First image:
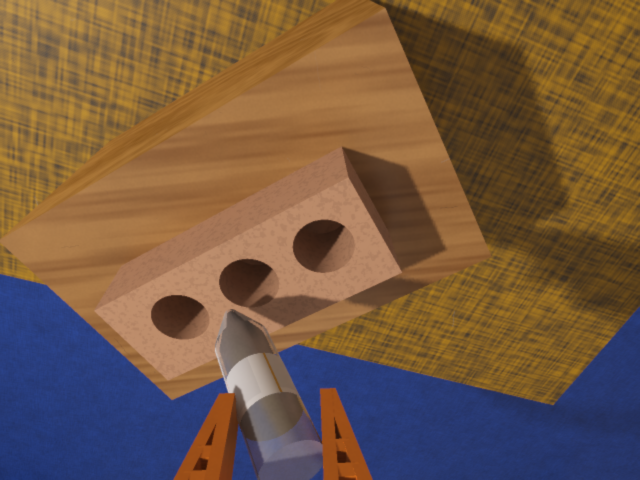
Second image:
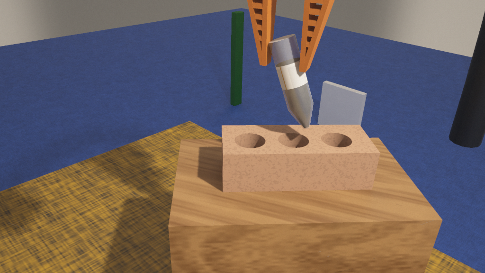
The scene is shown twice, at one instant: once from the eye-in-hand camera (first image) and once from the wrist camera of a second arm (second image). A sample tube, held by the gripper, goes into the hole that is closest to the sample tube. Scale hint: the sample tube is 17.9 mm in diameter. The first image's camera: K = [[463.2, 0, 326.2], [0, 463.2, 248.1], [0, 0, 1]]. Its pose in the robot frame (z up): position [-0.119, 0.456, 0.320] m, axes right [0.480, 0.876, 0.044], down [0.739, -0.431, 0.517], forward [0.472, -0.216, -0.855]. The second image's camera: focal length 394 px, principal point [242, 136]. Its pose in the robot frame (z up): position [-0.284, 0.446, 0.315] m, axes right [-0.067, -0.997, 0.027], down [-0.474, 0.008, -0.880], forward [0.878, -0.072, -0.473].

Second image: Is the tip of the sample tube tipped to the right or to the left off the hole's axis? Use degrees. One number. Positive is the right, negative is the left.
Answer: 20.5
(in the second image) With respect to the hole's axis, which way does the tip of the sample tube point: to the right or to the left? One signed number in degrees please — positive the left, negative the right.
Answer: -20.5
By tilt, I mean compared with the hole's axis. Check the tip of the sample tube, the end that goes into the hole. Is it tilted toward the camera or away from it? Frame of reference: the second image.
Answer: Toward the camera
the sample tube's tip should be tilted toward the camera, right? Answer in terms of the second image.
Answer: no
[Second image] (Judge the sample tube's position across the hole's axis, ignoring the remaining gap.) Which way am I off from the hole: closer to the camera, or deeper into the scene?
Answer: Deeper into the scene.
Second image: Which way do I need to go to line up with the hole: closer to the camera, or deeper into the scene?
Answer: Closer to the camera.
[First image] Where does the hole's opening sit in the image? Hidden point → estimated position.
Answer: [249, 283]
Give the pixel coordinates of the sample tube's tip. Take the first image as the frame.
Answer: [230, 314]
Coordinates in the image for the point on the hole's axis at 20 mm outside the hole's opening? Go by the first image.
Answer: [243, 319]
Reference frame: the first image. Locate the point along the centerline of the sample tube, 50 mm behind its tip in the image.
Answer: [274, 422]
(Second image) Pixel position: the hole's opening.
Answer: [293, 140]
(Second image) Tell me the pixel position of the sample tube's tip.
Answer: [306, 127]
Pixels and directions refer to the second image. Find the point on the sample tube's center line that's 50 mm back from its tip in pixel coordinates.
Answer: [287, 59]
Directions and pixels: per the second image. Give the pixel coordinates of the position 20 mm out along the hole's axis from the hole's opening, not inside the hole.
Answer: [296, 114]
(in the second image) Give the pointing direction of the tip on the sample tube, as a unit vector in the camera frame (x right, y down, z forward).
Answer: [0.30, 0.90, 0.32]
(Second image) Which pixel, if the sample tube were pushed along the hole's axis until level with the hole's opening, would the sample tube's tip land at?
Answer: [305, 137]
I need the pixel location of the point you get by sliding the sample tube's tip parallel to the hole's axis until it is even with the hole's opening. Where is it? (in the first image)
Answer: [233, 300]
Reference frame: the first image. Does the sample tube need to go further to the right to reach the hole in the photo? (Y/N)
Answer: Y
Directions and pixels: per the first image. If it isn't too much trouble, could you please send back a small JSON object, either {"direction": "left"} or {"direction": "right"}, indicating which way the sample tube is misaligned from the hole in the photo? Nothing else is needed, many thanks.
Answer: {"direction": "left"}
